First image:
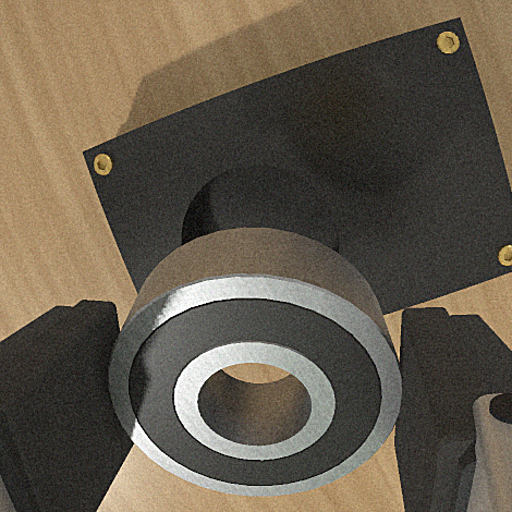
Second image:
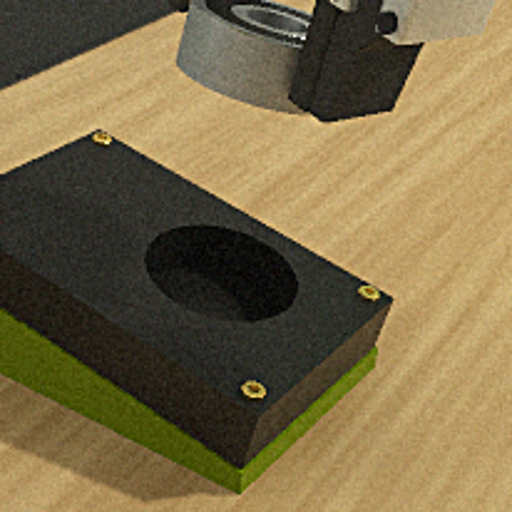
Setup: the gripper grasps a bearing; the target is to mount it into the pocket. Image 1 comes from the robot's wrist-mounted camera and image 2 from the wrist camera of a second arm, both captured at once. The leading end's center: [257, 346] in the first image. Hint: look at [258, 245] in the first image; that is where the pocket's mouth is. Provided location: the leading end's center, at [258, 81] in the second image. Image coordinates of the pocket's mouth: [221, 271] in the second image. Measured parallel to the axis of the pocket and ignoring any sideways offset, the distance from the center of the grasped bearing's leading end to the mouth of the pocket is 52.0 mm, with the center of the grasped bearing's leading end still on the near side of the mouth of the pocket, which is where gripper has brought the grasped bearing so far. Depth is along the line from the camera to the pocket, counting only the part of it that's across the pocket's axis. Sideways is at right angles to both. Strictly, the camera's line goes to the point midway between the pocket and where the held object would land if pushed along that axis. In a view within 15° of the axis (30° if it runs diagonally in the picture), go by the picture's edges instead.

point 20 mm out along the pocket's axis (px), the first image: [244, 269]
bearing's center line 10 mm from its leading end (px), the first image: [255, 385]
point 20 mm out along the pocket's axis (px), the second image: [239, 209]
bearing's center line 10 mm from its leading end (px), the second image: [270, 41]
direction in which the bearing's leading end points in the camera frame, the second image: [-0.24, 0.84, 0.49]
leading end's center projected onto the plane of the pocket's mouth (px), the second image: [212, 253]
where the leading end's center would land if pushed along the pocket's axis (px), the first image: [287, 254]
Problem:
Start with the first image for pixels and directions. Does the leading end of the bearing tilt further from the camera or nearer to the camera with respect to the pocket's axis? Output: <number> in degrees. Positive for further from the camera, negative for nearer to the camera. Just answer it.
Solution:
-4.9
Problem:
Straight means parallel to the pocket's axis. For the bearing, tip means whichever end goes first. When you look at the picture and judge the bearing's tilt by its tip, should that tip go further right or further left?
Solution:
The tip should go further right.
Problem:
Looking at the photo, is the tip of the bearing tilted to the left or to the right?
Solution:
To the left.
